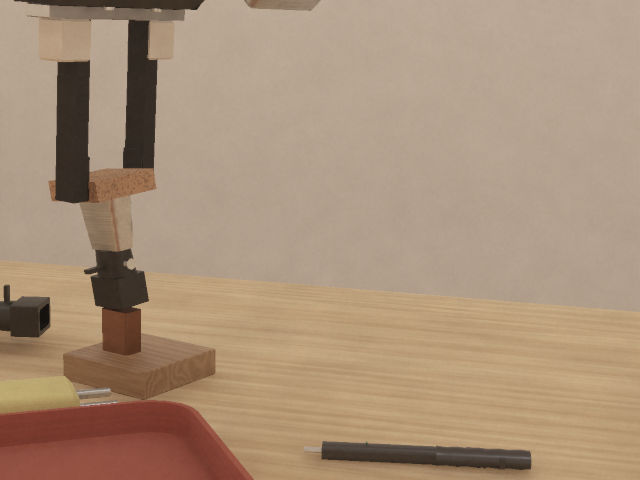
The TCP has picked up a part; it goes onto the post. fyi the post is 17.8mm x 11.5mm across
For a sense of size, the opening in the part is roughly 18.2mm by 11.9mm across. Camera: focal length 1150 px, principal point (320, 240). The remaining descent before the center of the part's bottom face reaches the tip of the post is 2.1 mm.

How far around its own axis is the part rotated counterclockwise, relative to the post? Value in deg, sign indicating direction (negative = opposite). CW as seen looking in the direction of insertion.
-11.1
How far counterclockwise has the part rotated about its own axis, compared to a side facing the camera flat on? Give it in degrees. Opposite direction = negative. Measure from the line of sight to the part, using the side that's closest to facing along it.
33.1
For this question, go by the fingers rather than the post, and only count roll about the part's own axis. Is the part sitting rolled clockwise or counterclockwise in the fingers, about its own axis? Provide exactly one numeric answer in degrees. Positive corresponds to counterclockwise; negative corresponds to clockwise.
-14.9
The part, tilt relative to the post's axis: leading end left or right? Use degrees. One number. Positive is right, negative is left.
8.6
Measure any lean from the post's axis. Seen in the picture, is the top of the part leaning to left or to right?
left
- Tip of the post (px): (121, 308)
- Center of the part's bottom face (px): (122, 303)
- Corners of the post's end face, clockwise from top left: (99, 308), (116, 303), (142, 309), (126, 313)
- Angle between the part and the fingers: 11.2 degrees
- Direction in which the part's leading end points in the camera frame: [0.13, 0.97, 0.19]
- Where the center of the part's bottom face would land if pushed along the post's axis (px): (122, 307)
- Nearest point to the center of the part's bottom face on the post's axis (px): (121, 304)
